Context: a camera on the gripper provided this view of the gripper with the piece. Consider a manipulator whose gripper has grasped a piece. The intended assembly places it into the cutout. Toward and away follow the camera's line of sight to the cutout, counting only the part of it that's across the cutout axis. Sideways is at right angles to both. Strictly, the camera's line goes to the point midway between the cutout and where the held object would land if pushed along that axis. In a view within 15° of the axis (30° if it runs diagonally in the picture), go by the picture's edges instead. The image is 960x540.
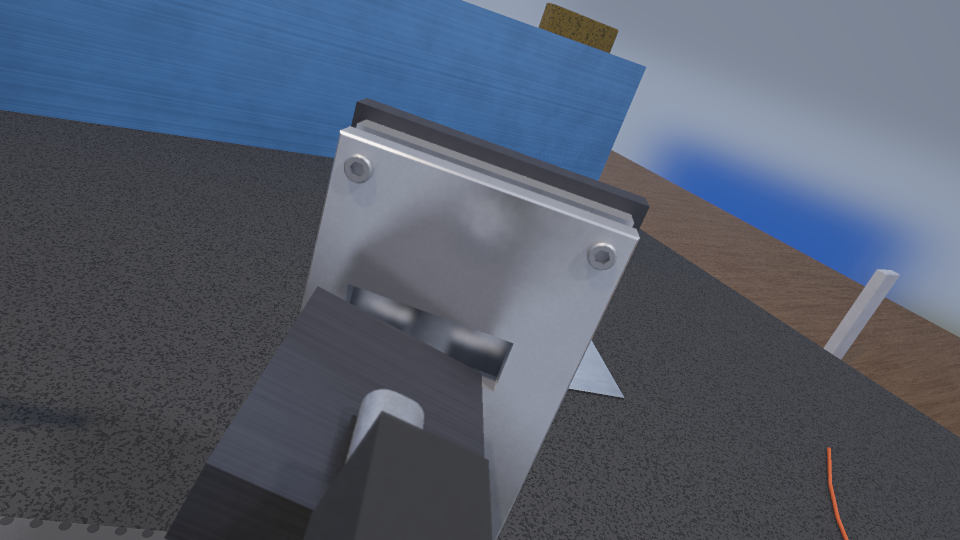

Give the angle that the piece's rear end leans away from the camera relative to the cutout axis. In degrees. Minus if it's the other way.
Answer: -4
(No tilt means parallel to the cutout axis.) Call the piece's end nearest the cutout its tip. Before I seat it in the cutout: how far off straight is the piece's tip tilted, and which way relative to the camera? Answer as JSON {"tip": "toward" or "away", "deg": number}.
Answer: {"tip": "away", "deg": 4}
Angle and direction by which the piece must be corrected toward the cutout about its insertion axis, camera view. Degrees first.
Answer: 14° counterclockwise
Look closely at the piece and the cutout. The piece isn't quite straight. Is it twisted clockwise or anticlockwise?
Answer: clockwise
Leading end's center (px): (358, 398)
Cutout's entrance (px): (407, 382)
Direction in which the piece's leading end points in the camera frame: [-0.01, -0.37, 0.93]
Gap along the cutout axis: 10.5 mm
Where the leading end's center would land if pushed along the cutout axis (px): (374, 371)
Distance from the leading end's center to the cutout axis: 8.0 mm
